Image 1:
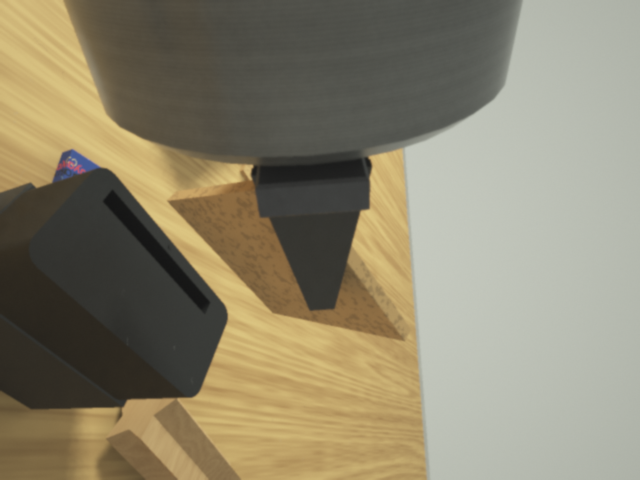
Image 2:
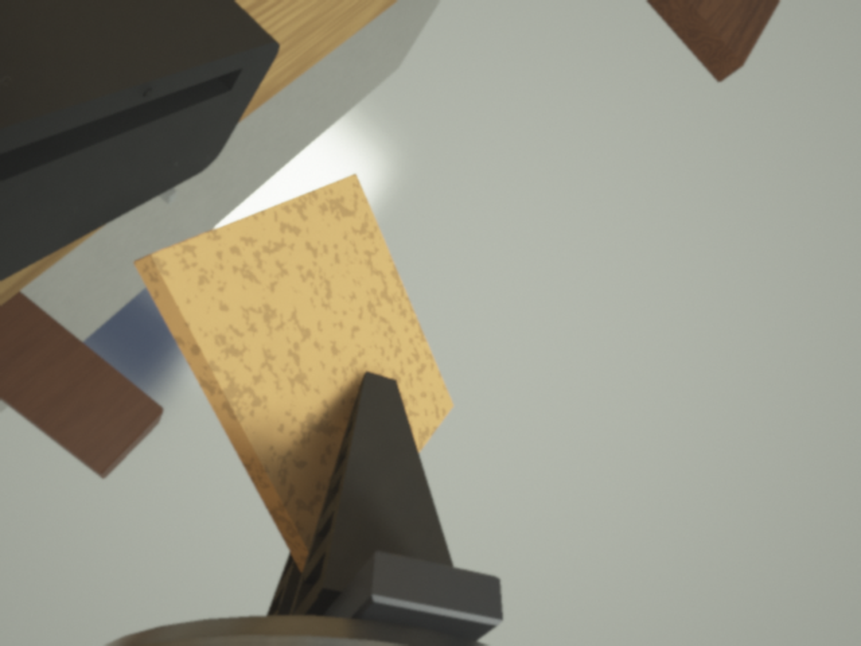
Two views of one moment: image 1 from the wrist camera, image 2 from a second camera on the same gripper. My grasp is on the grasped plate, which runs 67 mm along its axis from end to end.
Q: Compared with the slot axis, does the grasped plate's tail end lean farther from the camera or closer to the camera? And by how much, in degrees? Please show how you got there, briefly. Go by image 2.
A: If it were straight, the grasped plate would be seen about 81° from end-on
It's seen about 89° from end-on
Its tail end leans 89 - 81 = 8° farther from the camera, so its leading end points closer to the camera
So: farther, 8 degrees
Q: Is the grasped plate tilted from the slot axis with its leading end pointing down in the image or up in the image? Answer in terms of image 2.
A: up
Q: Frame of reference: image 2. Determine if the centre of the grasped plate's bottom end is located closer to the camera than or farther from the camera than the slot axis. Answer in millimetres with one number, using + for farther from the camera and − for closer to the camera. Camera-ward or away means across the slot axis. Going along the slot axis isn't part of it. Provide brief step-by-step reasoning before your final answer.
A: Image 2: leading end at [267, 208], slot at [136, 117]
Image 1: leading end at [228, 257], slot at [163, 258]
Let g be the gap along the axis, d the offset away from image 2's camera, and s the offset downward in image 2
s ≈ -4.0 mm
In image 2 it looks 27.7 mm out along the axis: 0.93 g + 0.37 d + 0.01 s = 27.7
In image 1 it looks 4.7 mm across the axis (down is positive): 1.0 d - 0.04 s = 4.7
Solving: g = 28.0 mm, d = 4.5 mm
So: 4.5
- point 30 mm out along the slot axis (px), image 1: [224, 246]
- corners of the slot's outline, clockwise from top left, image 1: [112, 189], [210, 302], [204, 314], [102, 201]
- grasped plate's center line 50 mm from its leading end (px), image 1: [317, 264]
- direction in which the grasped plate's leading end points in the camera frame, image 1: [-0.69, -0.01, 0.72]
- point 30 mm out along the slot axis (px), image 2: [258, 227]
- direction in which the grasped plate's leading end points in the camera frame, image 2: [-0.37, -0.89, -0.26]
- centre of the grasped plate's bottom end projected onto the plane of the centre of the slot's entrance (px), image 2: [158, 108]
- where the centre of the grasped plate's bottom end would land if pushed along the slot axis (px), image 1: [172, 267]
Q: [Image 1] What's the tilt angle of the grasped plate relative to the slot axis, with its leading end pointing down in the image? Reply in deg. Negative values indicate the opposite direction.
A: -7
